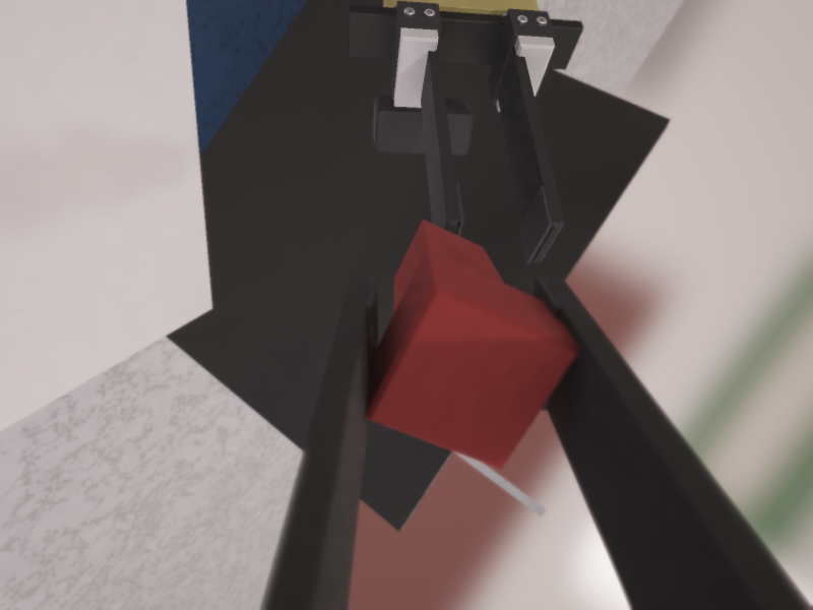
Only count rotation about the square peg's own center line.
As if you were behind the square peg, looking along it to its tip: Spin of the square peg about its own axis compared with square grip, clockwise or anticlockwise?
clockwise
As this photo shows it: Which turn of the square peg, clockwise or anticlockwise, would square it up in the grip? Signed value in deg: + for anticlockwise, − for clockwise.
25
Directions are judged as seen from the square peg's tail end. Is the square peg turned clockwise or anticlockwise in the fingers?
clockwise
